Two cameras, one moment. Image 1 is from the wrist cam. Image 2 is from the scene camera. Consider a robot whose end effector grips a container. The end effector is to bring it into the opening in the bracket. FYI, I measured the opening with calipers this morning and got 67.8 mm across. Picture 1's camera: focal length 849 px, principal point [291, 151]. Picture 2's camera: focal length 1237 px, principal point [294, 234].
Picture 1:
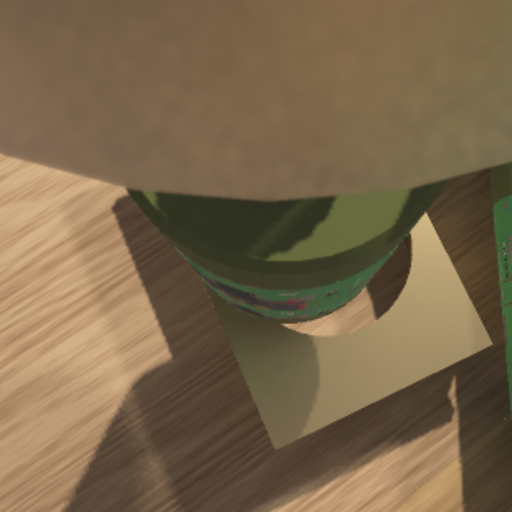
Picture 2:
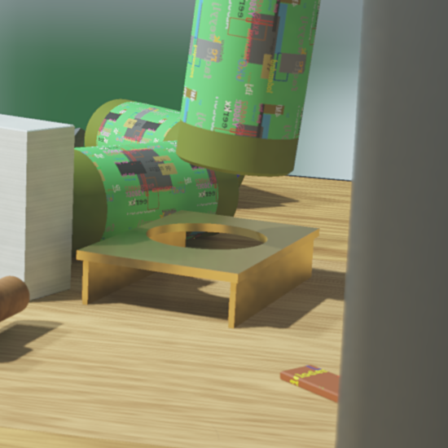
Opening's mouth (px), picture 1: [324, 245]
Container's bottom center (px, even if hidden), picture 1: [287, 224]
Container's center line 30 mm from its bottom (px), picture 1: [287, 206]
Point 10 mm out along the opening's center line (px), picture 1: [327, 240]
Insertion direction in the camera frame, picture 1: [-0.08, 0.31, 0.95]
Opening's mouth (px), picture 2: [206, 235]
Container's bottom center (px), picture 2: [234, 164]
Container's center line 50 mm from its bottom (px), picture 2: [247, 72]
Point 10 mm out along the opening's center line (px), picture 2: [207, 218]
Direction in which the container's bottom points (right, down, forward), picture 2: [-0.15, 0.96, 0.22]
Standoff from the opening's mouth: 43.1 mm
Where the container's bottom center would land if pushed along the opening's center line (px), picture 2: [230, 241]
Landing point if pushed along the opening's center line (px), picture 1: [279, 249]
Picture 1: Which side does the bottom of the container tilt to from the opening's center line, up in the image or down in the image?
Up
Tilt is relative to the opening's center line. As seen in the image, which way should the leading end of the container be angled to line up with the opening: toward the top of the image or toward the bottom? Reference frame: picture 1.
bottom
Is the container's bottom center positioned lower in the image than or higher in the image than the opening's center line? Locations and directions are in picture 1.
Lower
